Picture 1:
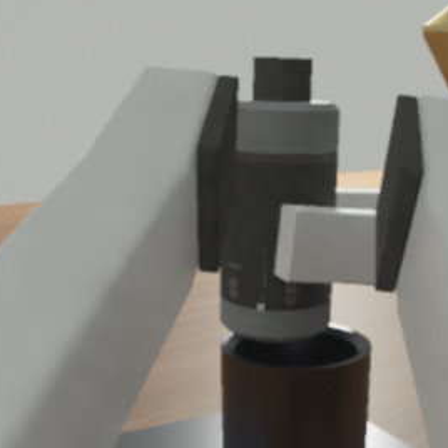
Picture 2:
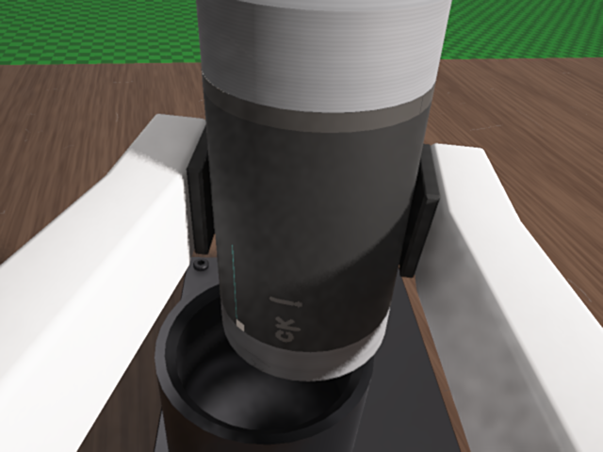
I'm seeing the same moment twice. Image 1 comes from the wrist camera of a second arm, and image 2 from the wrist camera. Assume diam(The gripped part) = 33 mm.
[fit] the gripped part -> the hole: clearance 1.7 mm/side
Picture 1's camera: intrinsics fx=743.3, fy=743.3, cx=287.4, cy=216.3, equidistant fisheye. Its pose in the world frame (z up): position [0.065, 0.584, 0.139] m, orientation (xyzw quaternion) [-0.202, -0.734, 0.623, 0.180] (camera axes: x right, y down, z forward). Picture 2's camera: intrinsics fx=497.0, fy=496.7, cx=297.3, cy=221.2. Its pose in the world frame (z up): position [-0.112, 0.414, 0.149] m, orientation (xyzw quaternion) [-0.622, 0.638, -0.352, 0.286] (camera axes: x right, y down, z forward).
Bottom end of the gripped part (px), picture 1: (274, 324)
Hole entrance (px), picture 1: (296, 342)
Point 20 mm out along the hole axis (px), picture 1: (297, 276)
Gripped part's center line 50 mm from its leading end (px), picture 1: (279, 157)
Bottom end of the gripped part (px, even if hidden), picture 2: (303, 319)
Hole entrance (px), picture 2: (266, 342)
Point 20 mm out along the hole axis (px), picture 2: (270, 268)
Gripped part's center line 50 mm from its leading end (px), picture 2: (317, 83)
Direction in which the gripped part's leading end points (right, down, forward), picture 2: [-0.03, 0.81, 0.59]
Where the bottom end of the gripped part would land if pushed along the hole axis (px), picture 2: (302, 331)
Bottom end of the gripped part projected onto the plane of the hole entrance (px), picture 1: (274, 337)

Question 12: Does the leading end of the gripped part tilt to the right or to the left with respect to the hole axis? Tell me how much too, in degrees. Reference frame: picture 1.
Left, 1.2°

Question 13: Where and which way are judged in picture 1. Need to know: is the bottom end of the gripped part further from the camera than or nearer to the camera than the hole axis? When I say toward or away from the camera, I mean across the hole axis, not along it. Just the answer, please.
Further

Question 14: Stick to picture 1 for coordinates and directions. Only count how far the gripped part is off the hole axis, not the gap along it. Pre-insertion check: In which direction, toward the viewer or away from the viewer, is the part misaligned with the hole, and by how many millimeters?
Away from the viewer, 5.1 mm

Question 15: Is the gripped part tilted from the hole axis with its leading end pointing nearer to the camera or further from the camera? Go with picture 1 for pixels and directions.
Further

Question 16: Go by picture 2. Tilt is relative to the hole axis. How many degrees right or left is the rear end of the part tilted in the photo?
2.4° left.
